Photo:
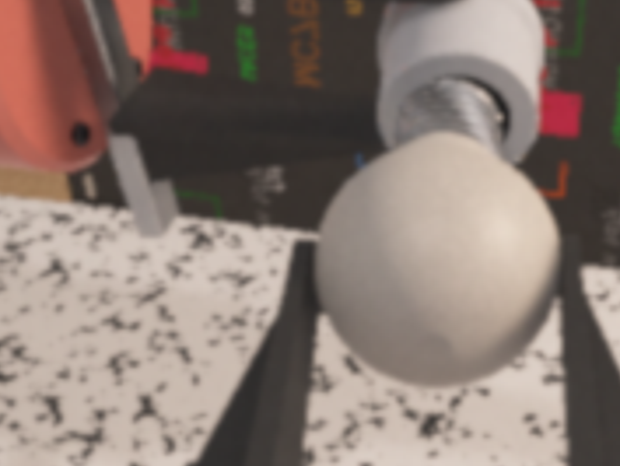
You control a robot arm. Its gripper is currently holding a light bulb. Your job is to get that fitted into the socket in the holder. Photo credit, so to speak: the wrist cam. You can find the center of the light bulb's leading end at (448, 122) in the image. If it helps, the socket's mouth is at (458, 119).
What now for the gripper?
Swing the light bulb's tail end 5° away from the camera, pivoting on its leading end. Move the light bulb 1.6 mm right and 1.5 mm away from the camera. Then push it straight in.
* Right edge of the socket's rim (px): (512, 122)
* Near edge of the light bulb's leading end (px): (450, 80)
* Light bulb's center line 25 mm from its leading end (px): (442, 213)
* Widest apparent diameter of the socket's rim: 107 px
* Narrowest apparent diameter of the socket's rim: 87 px
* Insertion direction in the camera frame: [-0.02, -0.68, 0.74]
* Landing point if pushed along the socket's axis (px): (448, 111)
